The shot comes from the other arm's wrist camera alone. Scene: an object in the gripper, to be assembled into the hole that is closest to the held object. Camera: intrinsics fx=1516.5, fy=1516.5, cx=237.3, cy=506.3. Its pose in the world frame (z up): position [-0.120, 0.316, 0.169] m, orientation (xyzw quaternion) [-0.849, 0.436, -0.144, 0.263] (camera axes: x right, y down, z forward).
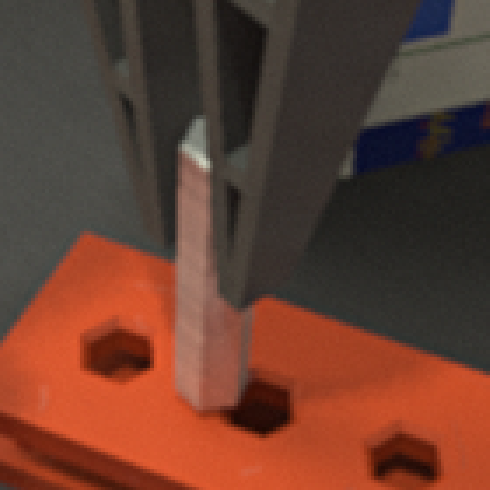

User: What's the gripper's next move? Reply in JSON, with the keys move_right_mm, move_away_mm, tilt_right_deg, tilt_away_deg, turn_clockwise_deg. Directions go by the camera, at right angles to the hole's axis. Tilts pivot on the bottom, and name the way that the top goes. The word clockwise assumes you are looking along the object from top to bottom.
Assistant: {"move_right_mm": 6.4, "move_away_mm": -1.0, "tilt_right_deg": -2, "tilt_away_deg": 0, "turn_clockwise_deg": -23}
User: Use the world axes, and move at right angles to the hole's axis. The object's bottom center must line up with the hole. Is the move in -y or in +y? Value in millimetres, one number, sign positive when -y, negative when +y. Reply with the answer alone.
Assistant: 6
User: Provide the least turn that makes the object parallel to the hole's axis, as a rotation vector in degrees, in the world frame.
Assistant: [-2, -1, 0]
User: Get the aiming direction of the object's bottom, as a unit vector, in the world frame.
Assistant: [-0.02, 0.03, -1.00]
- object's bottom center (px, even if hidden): [211, 385]
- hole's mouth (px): [260, 401]
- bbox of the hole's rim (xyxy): [226, 373, 295, 430]
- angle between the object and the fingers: 0 degrees
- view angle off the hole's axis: 39 degrees
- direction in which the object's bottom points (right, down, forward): [-0.05, 0.57, 0.82]
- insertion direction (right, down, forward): [-0.01, 0.57, 0.82]
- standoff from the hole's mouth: 2 mm
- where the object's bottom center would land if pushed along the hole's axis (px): [211, 394]
